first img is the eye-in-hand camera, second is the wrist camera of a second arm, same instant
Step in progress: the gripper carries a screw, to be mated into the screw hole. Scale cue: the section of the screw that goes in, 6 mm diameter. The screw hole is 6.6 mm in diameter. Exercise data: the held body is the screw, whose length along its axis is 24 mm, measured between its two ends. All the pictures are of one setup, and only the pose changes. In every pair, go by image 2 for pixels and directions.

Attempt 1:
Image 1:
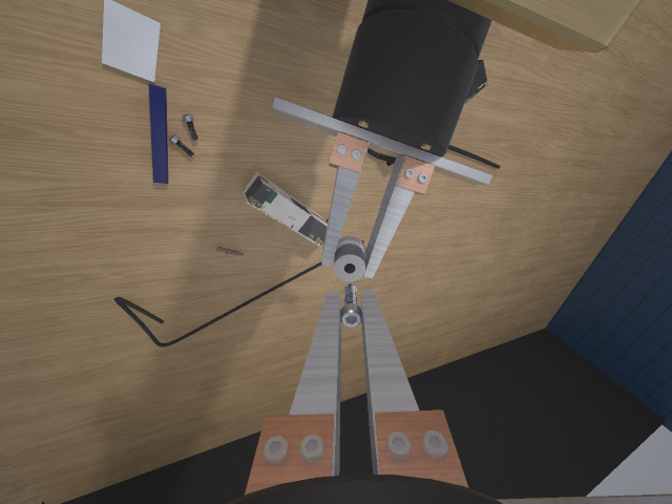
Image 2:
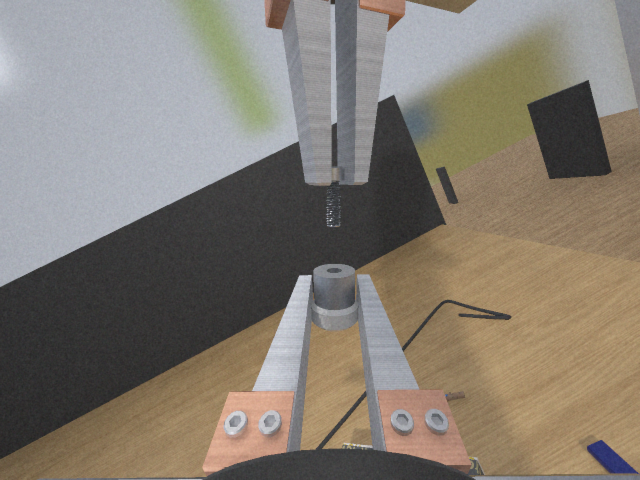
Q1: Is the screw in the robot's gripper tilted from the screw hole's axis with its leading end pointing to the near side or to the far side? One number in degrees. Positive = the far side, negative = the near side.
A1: 0

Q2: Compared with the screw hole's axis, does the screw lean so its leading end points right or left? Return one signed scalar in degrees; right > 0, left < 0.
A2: 0

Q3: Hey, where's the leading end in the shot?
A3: (333, 225)

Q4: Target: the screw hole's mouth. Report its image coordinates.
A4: (334, 270)

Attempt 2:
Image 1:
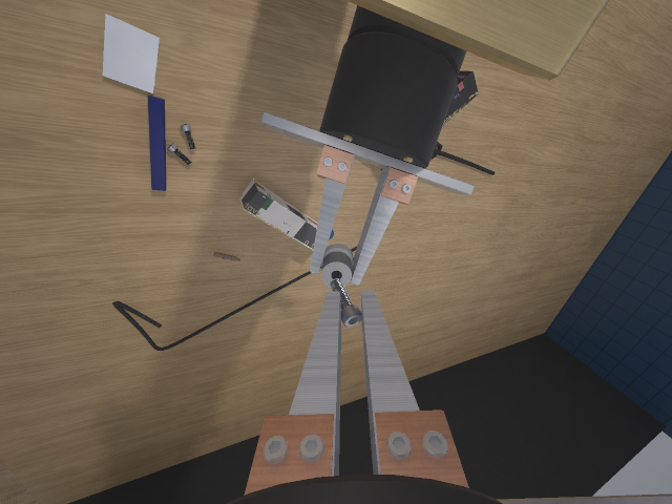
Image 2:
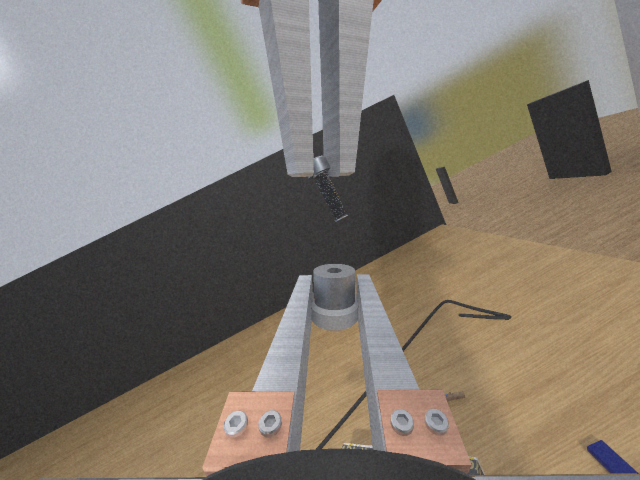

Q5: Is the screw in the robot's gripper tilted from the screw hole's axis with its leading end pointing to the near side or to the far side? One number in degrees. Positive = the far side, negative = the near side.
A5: -8

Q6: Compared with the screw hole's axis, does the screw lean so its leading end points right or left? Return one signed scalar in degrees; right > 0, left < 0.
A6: 26

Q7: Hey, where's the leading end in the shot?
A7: (341, 218)

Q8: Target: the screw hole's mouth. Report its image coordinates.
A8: (334, 270)

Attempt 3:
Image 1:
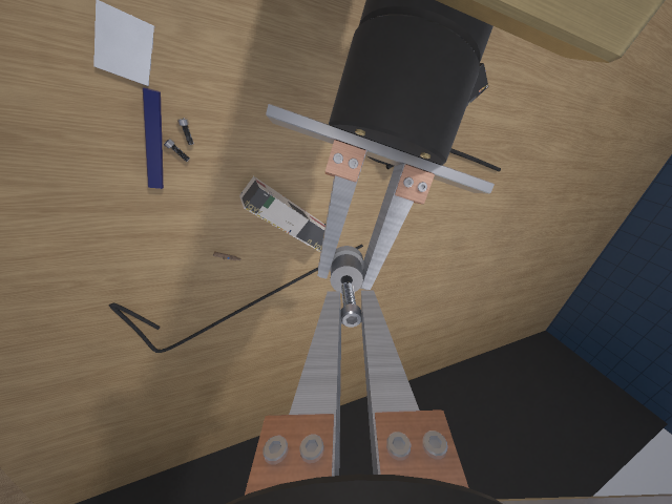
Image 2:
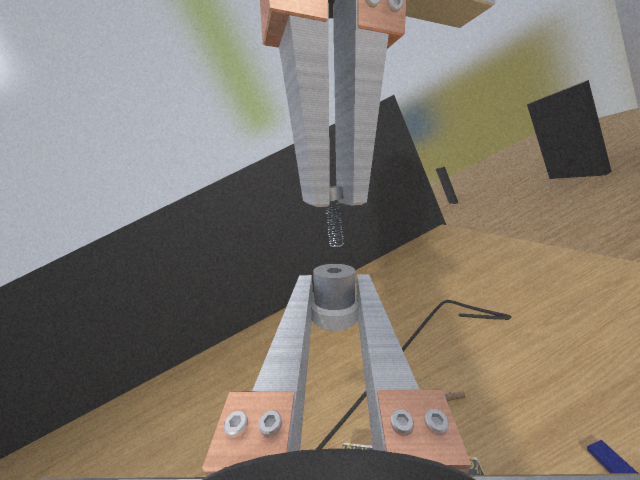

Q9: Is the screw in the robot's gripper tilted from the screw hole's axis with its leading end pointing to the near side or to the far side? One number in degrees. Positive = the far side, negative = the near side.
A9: -2

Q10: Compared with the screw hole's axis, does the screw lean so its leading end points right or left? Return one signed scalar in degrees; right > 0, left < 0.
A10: 6

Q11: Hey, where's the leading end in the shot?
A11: (336, 245)

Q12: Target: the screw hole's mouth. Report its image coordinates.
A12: (334, 270)

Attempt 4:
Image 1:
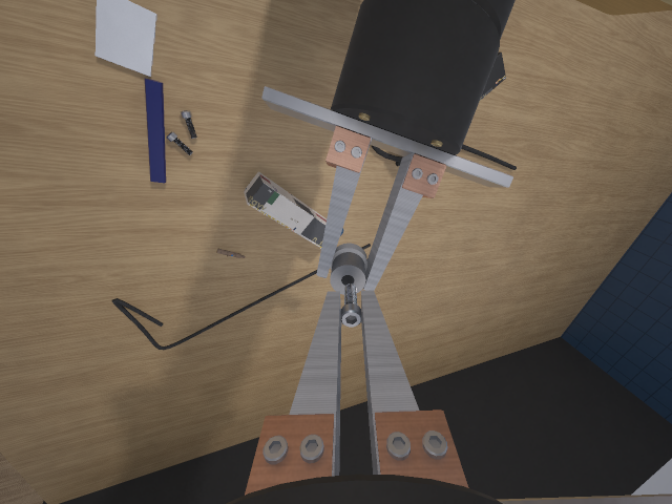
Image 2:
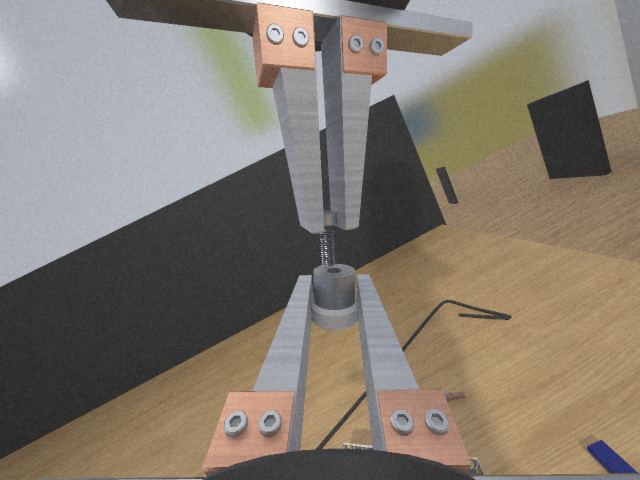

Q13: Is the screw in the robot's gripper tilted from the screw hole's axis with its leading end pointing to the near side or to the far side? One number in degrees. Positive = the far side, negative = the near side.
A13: 1

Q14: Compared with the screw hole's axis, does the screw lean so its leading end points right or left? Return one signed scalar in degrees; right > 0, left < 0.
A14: 2

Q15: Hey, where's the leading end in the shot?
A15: (328, 264)

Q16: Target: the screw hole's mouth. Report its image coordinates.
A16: (334, 270)

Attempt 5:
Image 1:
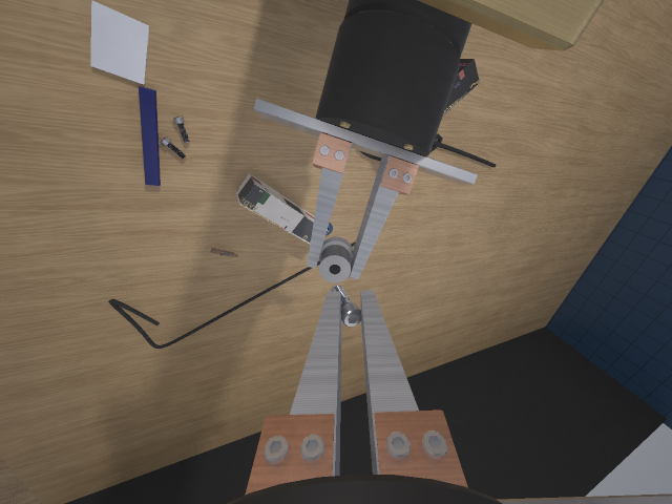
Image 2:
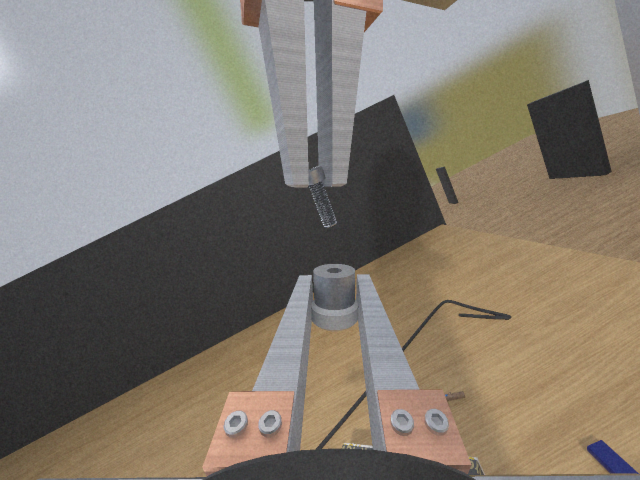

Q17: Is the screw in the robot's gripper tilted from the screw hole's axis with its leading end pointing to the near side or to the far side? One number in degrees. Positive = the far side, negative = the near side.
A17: 6

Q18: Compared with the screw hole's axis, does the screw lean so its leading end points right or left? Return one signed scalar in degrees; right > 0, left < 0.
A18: 18

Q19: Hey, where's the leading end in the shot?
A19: (330, 224)

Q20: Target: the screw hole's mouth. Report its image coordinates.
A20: (334, 270)

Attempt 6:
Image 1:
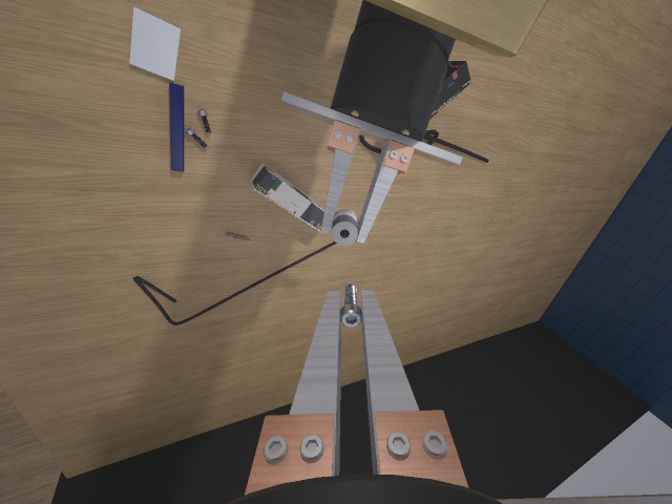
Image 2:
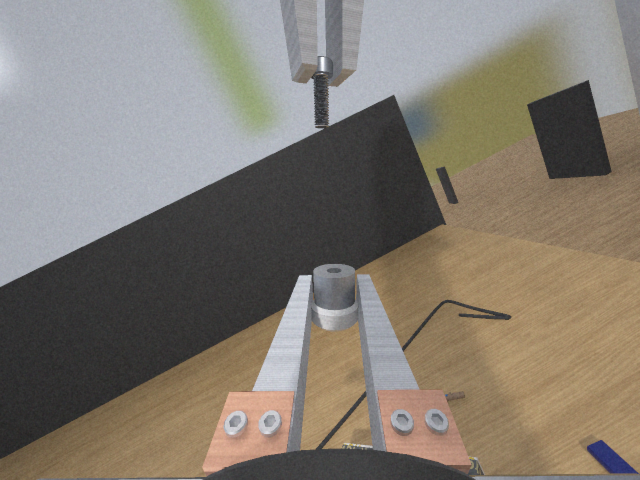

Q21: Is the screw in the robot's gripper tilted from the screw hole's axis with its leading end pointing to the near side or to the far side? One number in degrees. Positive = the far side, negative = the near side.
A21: 0

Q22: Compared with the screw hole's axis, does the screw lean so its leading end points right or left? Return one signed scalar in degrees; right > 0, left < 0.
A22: 0

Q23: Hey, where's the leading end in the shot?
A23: (321, 127)

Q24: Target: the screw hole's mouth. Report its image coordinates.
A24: (334, 270)
